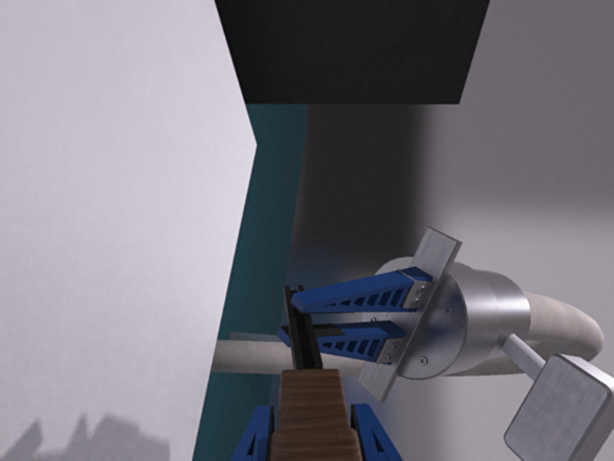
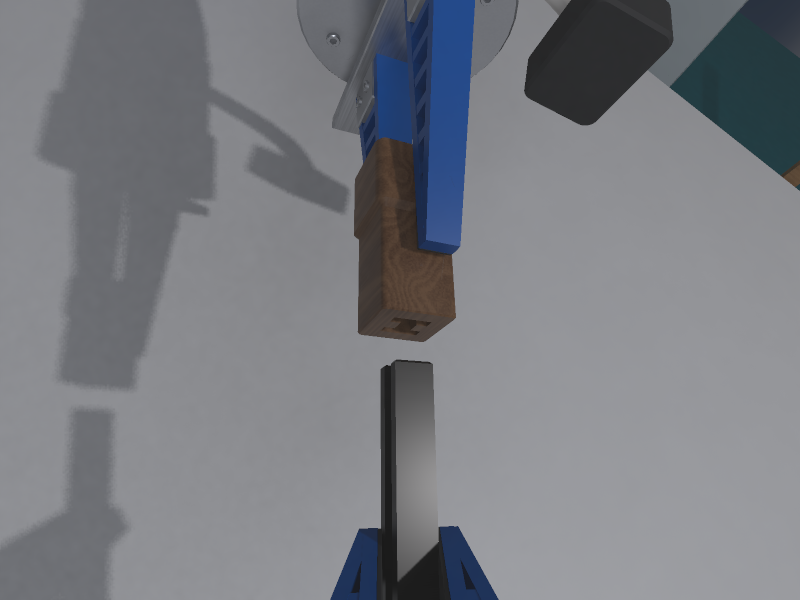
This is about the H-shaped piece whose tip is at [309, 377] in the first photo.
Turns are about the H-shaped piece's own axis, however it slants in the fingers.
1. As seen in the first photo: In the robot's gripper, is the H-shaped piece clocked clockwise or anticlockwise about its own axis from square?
anticlockwise

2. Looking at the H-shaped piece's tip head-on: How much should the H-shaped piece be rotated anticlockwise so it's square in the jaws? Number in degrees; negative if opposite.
-21

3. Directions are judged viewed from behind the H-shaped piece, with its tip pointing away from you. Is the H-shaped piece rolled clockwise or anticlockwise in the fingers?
clockwise
